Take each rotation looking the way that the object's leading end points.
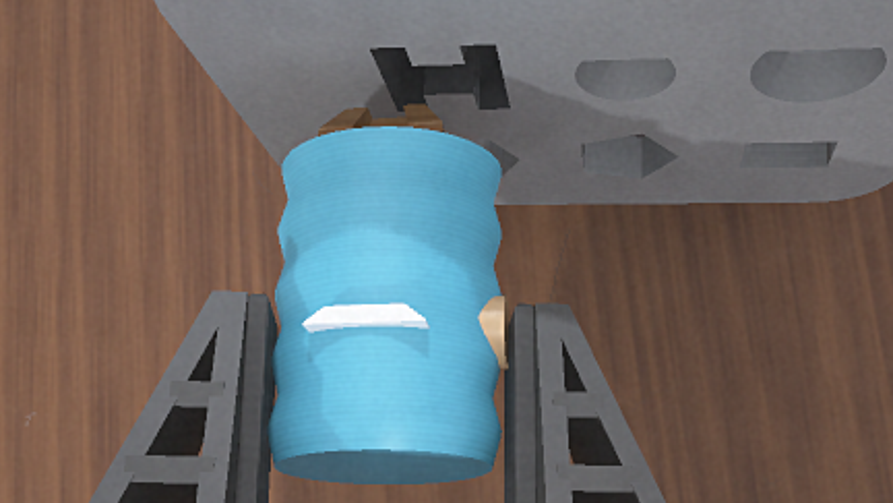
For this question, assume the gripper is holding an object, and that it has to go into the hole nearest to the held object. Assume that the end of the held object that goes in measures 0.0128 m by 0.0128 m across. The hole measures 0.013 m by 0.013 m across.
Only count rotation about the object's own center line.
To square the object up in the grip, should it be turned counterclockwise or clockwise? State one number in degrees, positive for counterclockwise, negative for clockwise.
-12

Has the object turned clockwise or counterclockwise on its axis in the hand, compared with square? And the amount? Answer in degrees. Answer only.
Counterclockwise, 12 degrees
